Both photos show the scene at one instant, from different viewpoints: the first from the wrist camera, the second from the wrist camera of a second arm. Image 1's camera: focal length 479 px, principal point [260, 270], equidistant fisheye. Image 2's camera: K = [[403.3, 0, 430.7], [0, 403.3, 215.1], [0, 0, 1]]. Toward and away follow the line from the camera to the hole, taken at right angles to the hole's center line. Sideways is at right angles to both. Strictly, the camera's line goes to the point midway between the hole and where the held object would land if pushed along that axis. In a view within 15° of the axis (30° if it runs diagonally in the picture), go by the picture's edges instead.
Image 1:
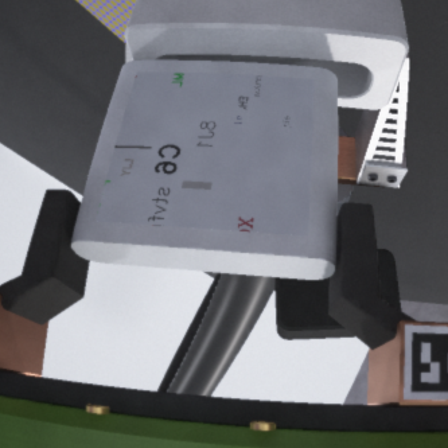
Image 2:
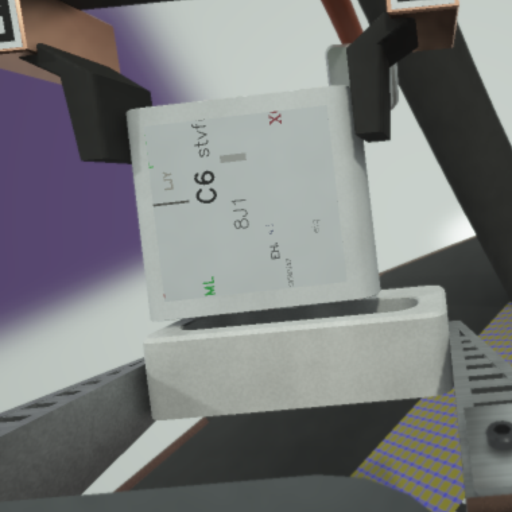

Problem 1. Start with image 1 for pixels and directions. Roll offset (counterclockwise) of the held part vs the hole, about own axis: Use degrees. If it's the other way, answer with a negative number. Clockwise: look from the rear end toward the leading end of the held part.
0
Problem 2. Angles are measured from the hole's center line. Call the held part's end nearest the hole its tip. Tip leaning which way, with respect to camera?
Away from the camera.
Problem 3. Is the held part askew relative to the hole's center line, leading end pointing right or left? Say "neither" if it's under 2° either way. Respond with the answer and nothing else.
neither
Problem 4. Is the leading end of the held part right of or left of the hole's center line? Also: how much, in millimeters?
9.8 mm left
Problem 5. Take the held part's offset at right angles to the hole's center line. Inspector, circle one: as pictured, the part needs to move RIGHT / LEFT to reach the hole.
Right
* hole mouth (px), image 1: [261, 75]
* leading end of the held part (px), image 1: [227, 78]
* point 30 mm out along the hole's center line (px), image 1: [254, 161]
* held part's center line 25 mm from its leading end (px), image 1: [215, 147]
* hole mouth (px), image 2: [303, 311]
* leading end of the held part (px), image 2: [269, 304]
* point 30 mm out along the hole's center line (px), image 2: [291, 204]
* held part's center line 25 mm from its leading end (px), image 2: [258, 216]
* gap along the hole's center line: 2.7 mm
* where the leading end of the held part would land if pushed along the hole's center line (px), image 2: [270, 313]
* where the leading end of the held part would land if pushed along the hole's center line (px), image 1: [228, 71]
